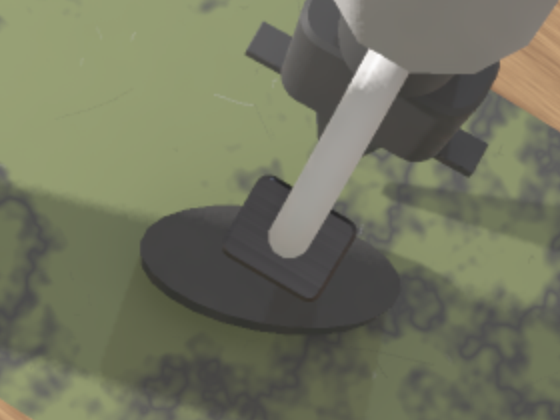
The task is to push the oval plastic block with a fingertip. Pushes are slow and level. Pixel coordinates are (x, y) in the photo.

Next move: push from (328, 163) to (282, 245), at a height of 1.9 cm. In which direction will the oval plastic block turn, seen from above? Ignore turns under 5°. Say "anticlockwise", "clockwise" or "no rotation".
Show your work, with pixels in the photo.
In the photo, it goes mostly down.
The center of mass is at (267, 271).
The push's line passes through the center of mass.
Pushing down, through the center of mass, slides it with almost no turn.
Answer: no rotation
